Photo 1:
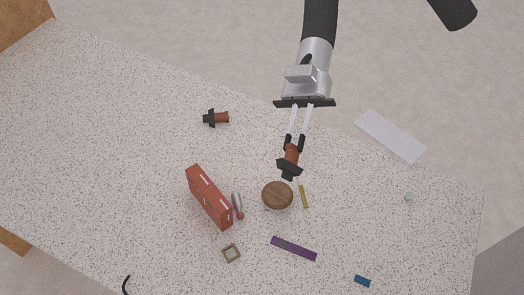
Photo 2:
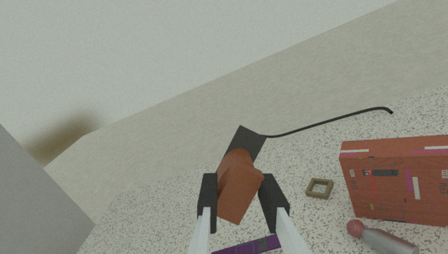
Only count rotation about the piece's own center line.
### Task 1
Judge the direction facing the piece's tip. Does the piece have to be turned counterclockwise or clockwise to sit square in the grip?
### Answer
Clockwise
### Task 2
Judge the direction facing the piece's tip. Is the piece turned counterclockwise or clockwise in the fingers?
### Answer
Counterclockwise
